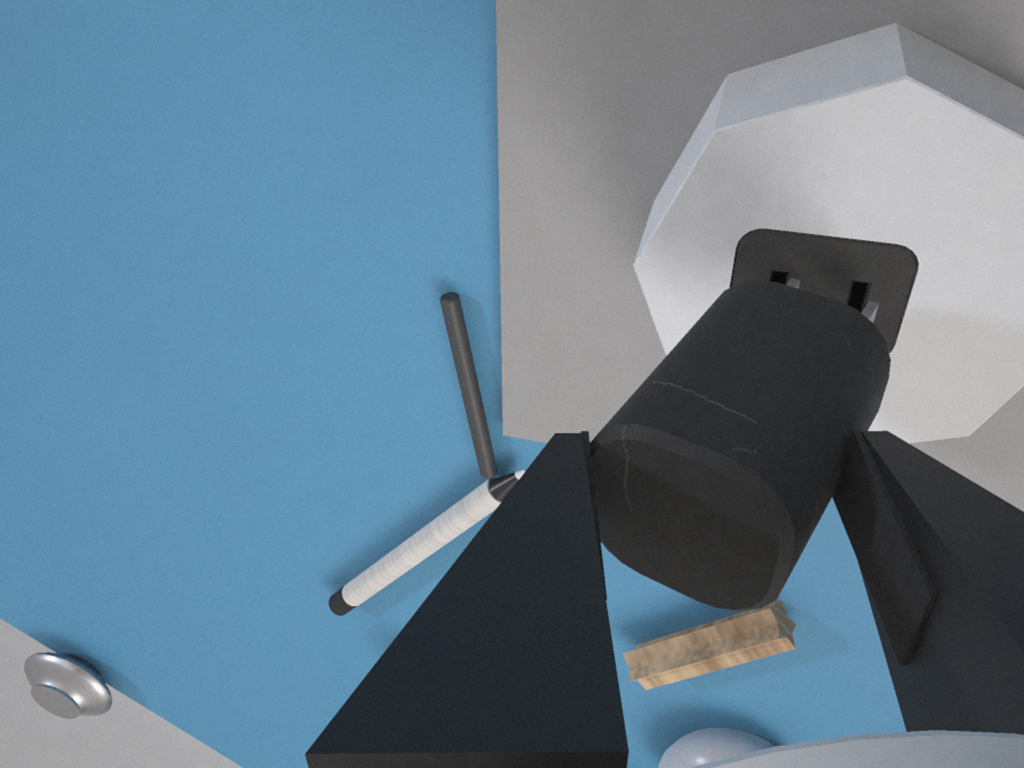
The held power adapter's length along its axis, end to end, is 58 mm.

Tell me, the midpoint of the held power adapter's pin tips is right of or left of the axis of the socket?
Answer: right

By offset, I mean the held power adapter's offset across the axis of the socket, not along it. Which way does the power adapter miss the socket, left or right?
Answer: right

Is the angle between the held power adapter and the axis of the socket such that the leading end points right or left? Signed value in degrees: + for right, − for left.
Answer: 18

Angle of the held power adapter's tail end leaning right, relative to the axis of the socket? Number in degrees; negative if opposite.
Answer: -18

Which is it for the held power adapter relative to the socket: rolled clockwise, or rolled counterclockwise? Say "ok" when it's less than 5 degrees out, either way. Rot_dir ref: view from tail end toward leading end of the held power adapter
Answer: ok

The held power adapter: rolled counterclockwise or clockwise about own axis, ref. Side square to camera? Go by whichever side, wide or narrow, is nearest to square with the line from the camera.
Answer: counterclockwise
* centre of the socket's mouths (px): (816, 297)
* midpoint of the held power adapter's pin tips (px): (831, 305)
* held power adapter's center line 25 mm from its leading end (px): (775, 385)
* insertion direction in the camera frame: [0.26, -0.59, 0.76]
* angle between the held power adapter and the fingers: 34 degrees
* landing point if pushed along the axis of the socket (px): (830, 298)
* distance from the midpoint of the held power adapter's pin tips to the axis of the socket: 2.3 mm
